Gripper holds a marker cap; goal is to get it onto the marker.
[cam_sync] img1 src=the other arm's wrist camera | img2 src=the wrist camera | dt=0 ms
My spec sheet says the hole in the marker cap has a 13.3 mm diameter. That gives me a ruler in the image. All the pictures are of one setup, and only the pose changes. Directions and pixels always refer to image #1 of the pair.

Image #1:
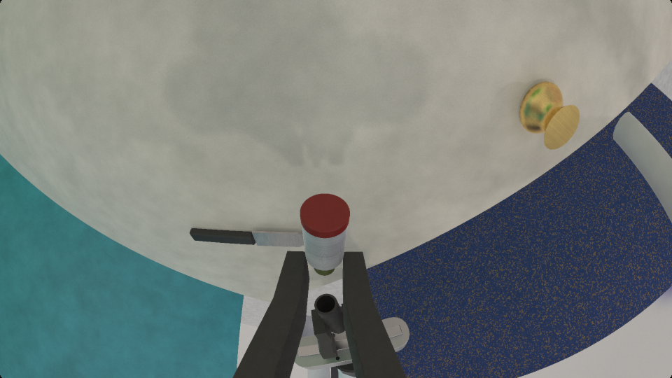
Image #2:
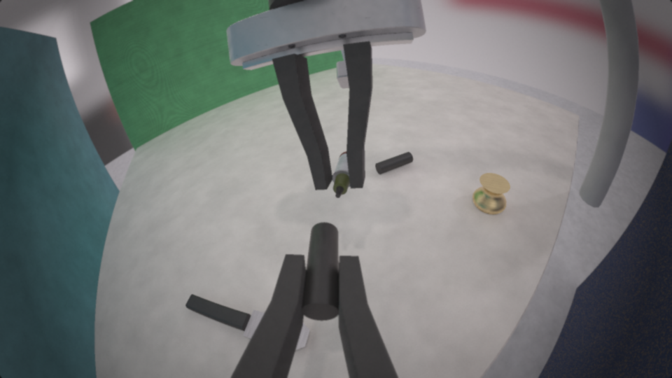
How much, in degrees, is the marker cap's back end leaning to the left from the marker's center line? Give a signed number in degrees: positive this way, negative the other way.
-12
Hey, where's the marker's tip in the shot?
[324, 272]
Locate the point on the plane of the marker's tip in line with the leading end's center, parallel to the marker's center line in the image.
[326, 281]

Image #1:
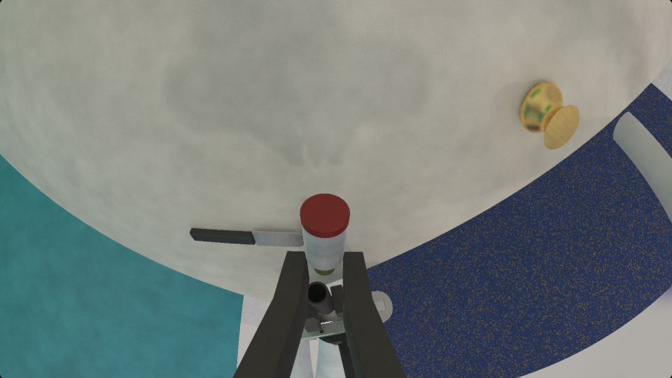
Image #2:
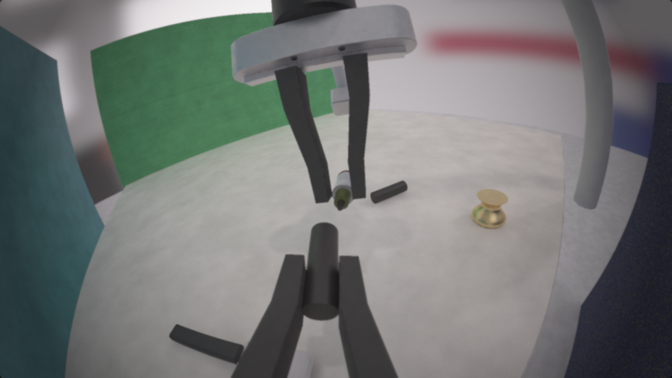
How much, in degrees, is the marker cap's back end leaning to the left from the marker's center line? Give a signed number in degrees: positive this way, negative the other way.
-7
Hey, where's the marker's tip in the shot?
[324, 272]
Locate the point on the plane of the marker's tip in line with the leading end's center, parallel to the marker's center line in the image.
[314, 274]

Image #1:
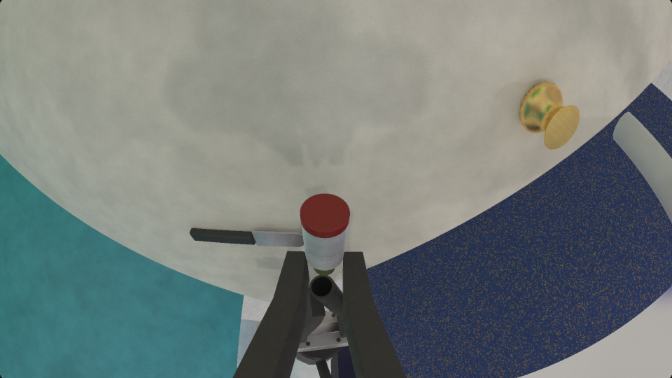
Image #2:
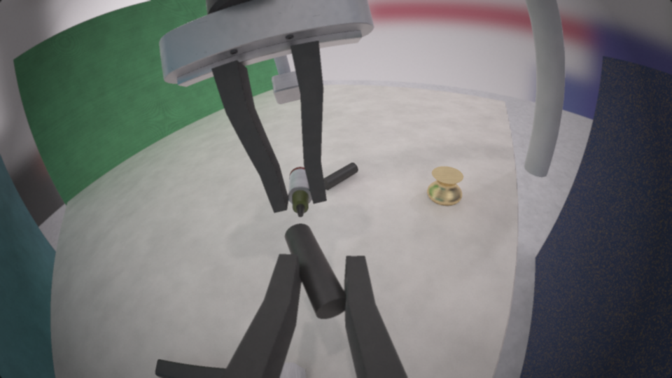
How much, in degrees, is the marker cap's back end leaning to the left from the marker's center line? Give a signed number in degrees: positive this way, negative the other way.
-16
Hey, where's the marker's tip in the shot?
[324, 272]
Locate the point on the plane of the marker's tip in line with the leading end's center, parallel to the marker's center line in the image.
[321, 274]

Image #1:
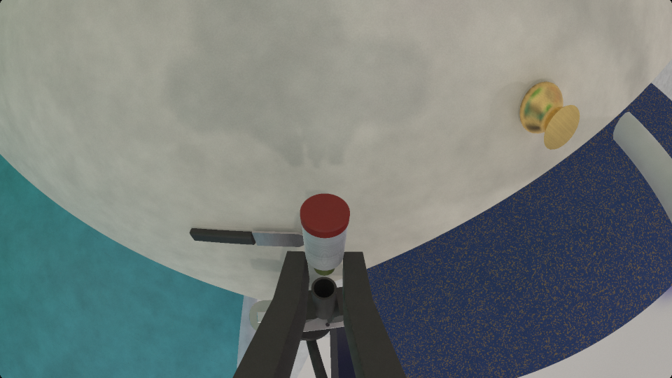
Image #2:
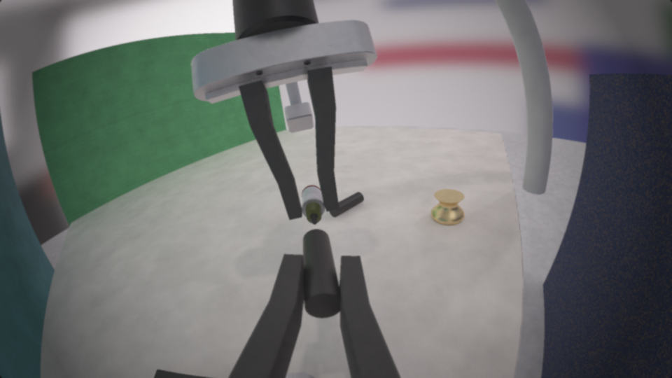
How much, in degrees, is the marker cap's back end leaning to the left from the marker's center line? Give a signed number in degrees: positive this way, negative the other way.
0
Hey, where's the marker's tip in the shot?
[324, 272]
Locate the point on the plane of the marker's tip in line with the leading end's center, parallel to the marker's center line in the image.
[324, 272]
